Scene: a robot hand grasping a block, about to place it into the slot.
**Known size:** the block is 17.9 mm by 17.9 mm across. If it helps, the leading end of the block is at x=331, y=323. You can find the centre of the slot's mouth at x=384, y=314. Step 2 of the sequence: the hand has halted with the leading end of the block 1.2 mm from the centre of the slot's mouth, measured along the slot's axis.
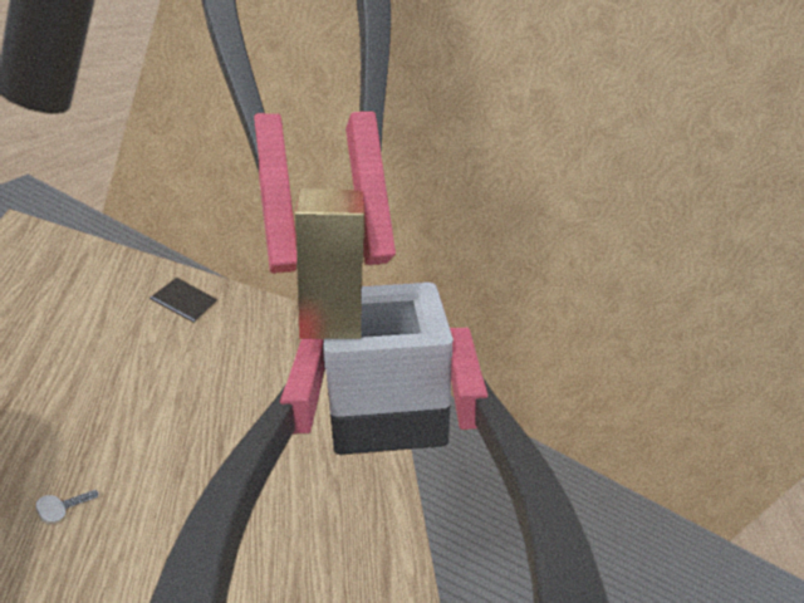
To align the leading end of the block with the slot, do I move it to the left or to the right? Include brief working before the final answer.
Tip at x=331, y=323, slot at x=384, y=314
Gap along the axis ≈ 1.2 mm
Pushed straight in, it lands at x=331, y=326
Its miss has a component of 53.5 px to the left
Scale that way ≈ 3.24 px/mm
Offset = 53.5 / 3.24 = 16.5 mm
Answer: Right
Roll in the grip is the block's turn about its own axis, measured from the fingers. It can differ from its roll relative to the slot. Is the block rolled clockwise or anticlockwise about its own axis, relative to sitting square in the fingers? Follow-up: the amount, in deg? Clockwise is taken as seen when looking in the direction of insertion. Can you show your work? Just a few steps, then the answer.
Across its tip, its midline runs from x=301, y=323 to x=360, y=323
Square in the fingers, that would run from x=301, y=326 to x=359, y=320
So it's rolled about 13° clockwise
Answer: Clockwise, 13°
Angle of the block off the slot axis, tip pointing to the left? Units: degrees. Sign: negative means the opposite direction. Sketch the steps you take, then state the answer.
Tip at x=331, y=323
30 mm back along its center line: x=330, y=232
If it were straight, that would be at x=323, y=232
The difference has a component of 7.0 px to the right
At about 3.59 px/mm, that's 7.0 / 3.59 = 1.9 mm
Its tail end leans asin(1.9 / 30) = 4° that way, so its tip points to the left
Answer: 4
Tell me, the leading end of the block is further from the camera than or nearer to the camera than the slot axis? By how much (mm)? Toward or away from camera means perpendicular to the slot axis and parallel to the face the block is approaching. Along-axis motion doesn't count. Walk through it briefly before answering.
Tip at x=331, y=323, slot at x=384, y=314
Gap along the axis ≈ 1.2 mm
Pushed straight in, it lands at x=331, y=326
Its miss has a component of 9.2 px nearer to the camera
Scale that way ≈ 1.71 px/mm
Offset = 9.2 / 1.71 = 5.4 mm
Answer: Nearer, 5.4 mm
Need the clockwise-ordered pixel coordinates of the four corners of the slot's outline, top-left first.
x=349, y=299, x=413, y=295, x=422, y=330, x=351, y=335
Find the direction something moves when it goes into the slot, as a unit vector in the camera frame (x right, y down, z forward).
[0.01, 0.86, 0.51]
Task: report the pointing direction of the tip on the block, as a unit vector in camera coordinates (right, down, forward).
[-0.05, 0.86, 0.50]
